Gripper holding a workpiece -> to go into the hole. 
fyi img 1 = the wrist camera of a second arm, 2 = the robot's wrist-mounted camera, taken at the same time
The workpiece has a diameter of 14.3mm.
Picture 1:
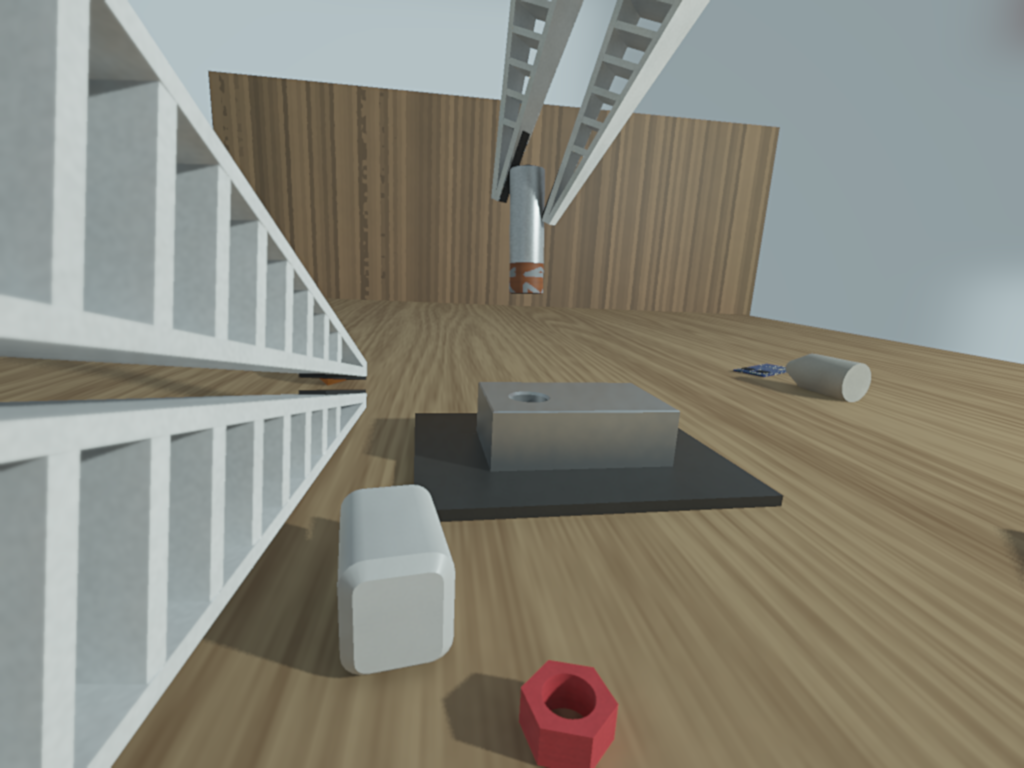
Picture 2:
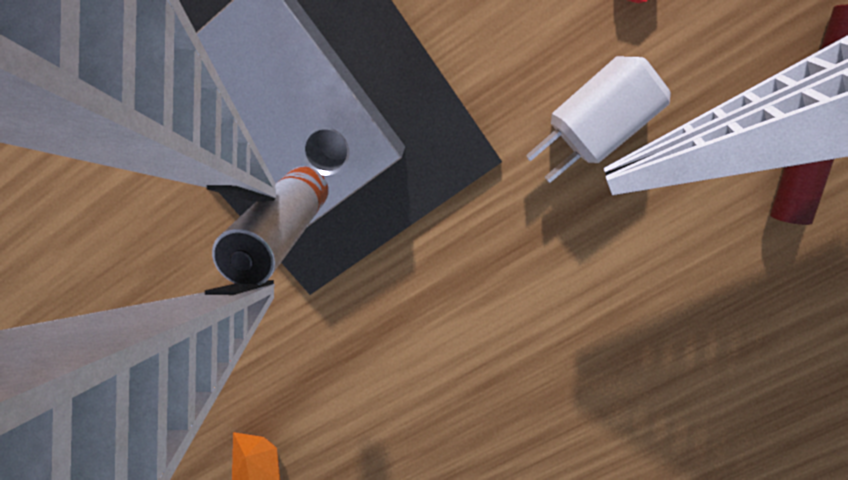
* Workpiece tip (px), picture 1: (525, 293)
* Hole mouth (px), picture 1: (529, 396)
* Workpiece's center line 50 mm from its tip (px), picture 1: (527, 169)
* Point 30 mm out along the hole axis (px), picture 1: (533, 330)
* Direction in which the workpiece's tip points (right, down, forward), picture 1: [-0.01, 0.99, 0.16]
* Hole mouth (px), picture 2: (325, 151)
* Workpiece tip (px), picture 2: (306, 188)
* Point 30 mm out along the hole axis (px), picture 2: (307, 167)
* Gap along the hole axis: 45.4 mm
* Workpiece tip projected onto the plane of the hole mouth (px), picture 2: (333, 159)
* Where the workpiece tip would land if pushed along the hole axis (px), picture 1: (520, 397)
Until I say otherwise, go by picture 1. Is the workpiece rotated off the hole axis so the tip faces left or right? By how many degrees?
Right, 2 deg
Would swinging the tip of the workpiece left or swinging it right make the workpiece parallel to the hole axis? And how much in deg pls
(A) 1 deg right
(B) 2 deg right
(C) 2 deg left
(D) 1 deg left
C
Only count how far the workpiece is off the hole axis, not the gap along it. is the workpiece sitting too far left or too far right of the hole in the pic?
too far left
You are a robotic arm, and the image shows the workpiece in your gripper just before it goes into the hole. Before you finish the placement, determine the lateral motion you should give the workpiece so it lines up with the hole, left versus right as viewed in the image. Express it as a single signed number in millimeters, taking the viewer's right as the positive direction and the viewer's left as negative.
+4.0 mm
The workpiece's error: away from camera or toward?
Toward the camera.
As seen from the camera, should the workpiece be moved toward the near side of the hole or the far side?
far
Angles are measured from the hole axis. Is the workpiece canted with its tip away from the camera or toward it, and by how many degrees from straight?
Tip toward the camera, 4°
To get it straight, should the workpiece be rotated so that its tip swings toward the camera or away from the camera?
Away from the camera
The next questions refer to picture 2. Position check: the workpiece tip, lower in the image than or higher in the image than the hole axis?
Lower
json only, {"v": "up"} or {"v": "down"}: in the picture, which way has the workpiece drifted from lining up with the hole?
{"v": "down"}
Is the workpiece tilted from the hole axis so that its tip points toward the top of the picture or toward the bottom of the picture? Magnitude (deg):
Up, 4 deg
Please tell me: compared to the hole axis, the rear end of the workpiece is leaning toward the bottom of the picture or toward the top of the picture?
Down
